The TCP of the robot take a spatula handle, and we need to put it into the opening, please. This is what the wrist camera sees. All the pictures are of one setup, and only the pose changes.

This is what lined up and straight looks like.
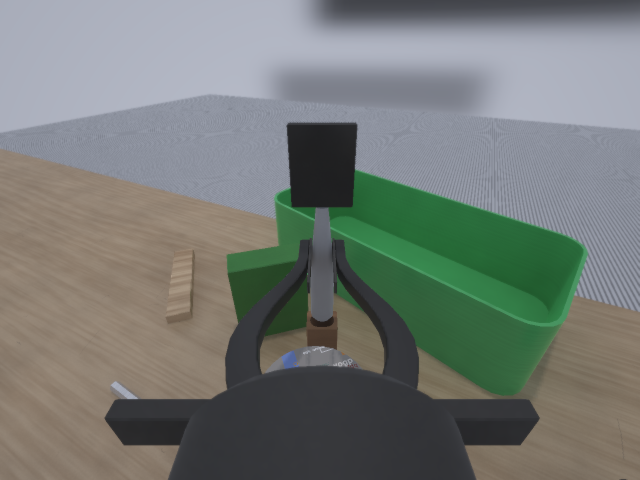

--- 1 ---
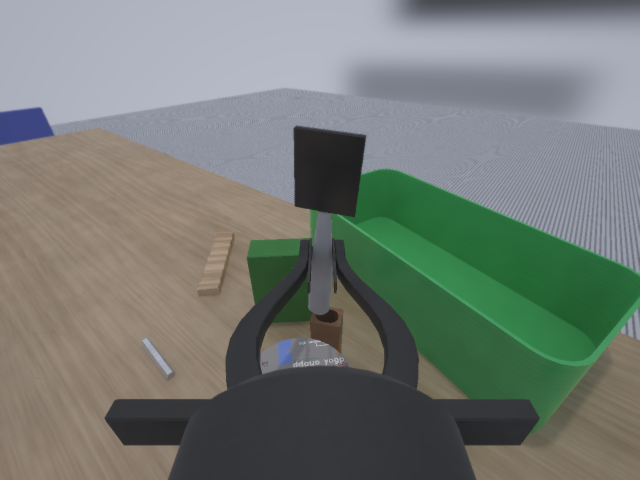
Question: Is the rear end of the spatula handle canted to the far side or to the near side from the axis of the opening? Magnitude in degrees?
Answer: 6° to the near side

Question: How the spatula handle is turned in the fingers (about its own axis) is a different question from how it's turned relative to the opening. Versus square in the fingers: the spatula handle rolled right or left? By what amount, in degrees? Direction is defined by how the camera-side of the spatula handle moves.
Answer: 14° left

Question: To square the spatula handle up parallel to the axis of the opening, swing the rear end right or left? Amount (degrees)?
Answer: 3° left

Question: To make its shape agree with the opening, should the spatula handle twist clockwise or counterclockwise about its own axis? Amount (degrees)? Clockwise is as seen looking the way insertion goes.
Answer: 1° counterclockwise

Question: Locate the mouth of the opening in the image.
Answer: (327, 315)

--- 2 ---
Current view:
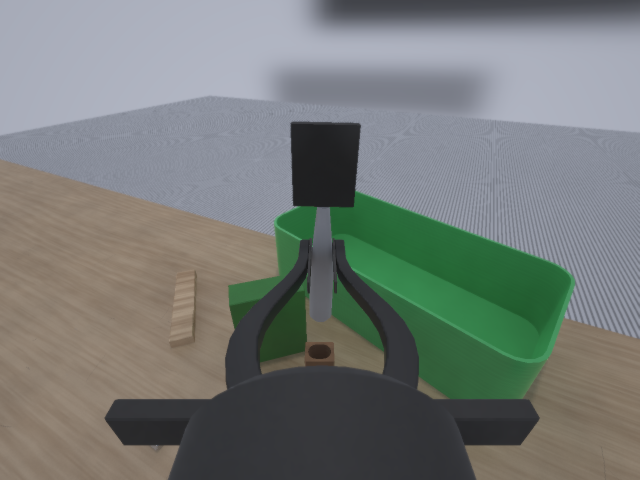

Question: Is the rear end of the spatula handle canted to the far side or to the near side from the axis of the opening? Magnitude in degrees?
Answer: 1° to the far side

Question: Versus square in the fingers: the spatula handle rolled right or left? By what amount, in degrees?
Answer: 0°

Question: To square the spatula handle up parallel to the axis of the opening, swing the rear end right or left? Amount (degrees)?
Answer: 1° left

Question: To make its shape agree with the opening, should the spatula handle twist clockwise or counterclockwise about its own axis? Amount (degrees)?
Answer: 0°

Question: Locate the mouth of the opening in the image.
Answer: (319, 351)

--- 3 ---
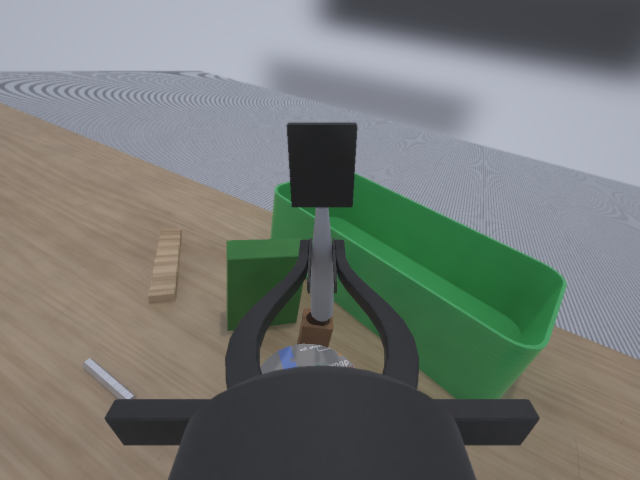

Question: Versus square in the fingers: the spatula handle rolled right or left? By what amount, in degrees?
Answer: 0°

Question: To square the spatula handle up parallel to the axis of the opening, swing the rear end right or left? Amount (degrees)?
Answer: 9° right

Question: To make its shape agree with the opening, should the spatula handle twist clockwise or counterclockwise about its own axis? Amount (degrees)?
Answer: 0°

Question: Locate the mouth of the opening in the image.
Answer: (318, 318)
